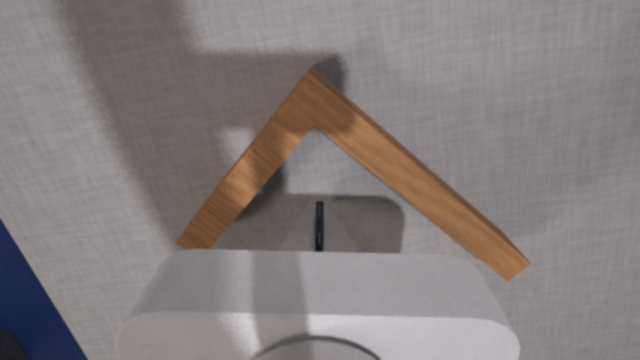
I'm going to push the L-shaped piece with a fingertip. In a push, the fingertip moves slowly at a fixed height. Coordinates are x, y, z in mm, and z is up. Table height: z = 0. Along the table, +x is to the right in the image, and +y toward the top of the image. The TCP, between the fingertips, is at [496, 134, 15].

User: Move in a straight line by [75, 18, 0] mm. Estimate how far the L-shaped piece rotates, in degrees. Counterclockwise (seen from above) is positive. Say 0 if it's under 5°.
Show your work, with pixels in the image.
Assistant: The push goes from [319, 211] to [458, 181].
In the image, it goes mostly right.
The center of mass is at [348, 177].
The push's line passes below the center of mass.
Pushing right, below the center of mass, turns it counterclockwise.
Answer: 15
